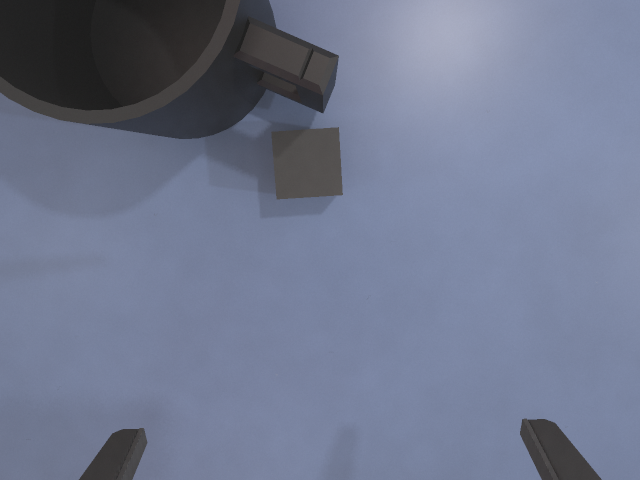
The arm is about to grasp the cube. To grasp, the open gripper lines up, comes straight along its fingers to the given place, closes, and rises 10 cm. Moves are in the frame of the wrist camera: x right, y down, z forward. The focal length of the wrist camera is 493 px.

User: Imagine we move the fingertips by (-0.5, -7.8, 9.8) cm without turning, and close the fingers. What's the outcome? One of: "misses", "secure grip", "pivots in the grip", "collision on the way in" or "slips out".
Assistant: secure grip
